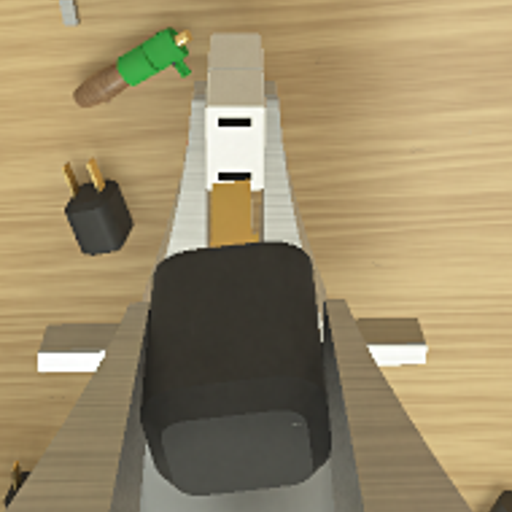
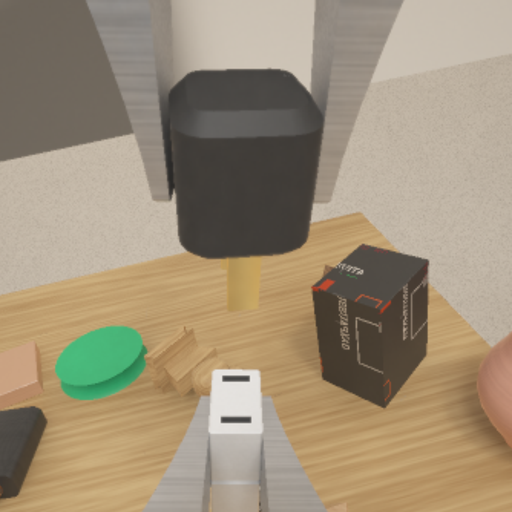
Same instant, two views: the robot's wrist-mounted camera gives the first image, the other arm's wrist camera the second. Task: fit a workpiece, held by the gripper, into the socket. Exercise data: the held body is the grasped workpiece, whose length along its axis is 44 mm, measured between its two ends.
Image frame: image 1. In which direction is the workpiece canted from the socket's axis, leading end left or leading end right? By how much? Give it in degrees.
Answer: left, 0.8°

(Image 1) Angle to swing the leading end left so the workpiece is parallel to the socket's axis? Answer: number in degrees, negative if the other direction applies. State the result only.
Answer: -0.8

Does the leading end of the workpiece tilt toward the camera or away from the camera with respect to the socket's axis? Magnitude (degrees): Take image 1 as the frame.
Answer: toward, 9.7°

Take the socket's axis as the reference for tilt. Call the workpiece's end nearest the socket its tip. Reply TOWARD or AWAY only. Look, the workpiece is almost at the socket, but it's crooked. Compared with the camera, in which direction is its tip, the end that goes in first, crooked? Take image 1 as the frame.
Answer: TOWARD

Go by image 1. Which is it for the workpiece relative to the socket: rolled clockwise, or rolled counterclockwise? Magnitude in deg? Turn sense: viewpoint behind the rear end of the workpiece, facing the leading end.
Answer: counterclockwise, 7.4°

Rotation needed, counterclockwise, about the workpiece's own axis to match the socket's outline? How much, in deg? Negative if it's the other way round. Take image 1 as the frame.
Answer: -7.4

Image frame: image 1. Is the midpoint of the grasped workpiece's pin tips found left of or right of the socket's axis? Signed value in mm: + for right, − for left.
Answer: +0.3

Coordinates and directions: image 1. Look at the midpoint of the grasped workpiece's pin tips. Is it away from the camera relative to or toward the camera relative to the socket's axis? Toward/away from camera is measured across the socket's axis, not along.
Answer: toward

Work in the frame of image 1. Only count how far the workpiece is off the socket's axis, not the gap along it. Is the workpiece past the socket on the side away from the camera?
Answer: No

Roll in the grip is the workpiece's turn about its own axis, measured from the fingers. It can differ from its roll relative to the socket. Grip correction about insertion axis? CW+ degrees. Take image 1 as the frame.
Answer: +7.3°
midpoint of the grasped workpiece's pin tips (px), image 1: (236, 210)
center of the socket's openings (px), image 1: (235, 149)
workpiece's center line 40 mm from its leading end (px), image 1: (238, 426)
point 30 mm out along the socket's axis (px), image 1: (234, 240)
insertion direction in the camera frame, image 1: [-0.06, -0.39, 0.92]
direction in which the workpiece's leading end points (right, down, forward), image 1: [-0.07, -0.54, 0.84]
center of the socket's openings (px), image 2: (236, 398)
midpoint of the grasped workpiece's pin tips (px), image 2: (238, 287)
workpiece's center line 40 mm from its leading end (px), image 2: (243, 111)
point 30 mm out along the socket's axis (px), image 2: (236, 293)
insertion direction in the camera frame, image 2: [-0.02, 0.86, 0.50]
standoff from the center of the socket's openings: 28.2 mm
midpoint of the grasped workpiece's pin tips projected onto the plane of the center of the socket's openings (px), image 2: (237, 383)
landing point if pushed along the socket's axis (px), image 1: (237, 128)

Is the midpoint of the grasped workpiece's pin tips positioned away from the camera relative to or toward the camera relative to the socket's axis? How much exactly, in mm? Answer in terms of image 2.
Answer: away, 4.9 mm

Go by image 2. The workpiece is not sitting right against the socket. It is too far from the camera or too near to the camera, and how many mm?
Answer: Too far from the camera, by 4.9 mm.
